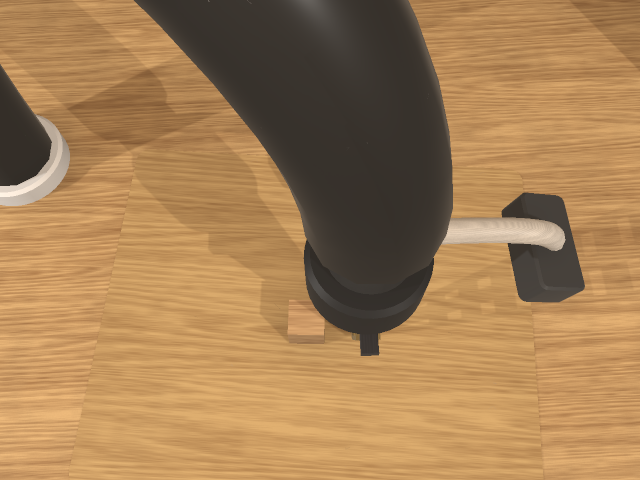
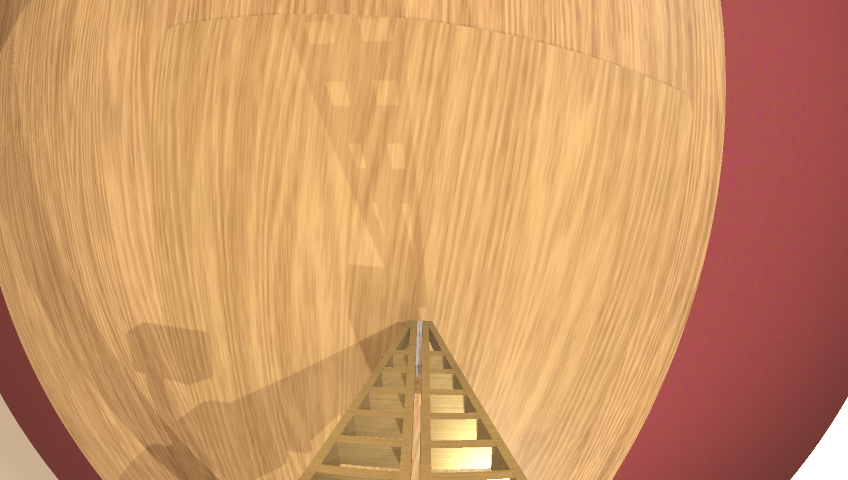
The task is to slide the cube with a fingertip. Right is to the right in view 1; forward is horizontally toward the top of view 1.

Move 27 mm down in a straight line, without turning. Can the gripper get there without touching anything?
No
